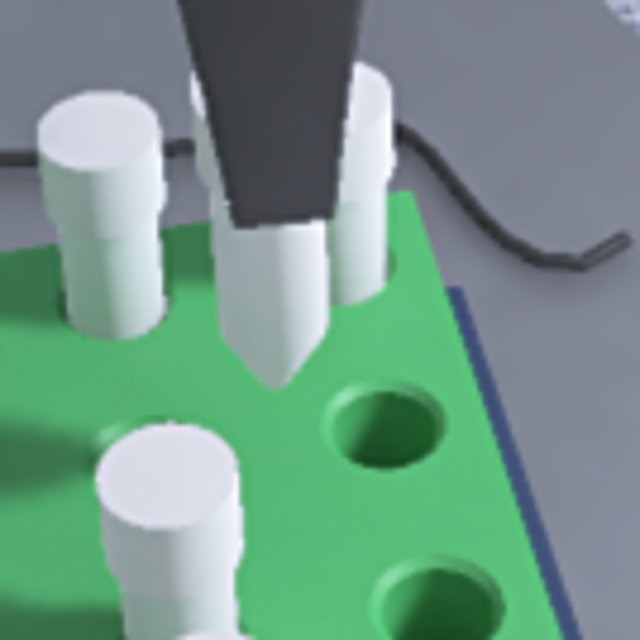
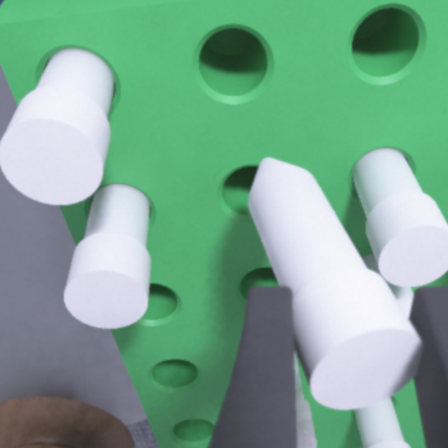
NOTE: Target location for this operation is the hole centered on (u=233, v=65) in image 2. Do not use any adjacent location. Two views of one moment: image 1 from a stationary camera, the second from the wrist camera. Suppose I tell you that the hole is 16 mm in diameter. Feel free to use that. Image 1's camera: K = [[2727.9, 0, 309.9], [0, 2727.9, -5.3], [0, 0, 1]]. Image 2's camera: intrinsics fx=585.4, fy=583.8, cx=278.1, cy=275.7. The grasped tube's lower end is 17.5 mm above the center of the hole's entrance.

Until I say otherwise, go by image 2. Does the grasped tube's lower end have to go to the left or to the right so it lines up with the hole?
Left
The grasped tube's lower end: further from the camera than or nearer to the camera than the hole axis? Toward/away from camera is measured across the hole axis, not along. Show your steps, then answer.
Image 2: tip at [267, 165], hole at [233, 65]
Image 1: tip at [274, 378], hole at [384, 423]
Let g be the gap along the axis, d the offset away from image 2's camera, and s the offset to the right in image 2
s ≈ 4.1 mm
In image 2 it looks 21.9 mm out along the axis: 0.37 g + 0.93 d - 0.04 s = 21.9
In image 1 it looks 6.7 mm out along the axis: 0.7 g - 0.16 d - 0.7 s = 6.7
Solving: g = 17.5 mm, d = 16.8 mm
Answer: Further
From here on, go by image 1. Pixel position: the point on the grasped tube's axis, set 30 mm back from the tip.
[269, 245]
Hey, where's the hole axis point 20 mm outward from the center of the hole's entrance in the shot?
[381, 326]
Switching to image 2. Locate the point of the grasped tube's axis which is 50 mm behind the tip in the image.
[341, 317]
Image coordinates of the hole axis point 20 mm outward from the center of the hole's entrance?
[238, 104]
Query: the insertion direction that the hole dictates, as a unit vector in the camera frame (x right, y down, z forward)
[-0.11, -0.66, 0.74]
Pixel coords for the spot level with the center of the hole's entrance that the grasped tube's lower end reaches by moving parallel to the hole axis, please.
[261, 128]
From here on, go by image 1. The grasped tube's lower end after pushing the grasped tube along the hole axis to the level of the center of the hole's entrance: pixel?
[279, 463]
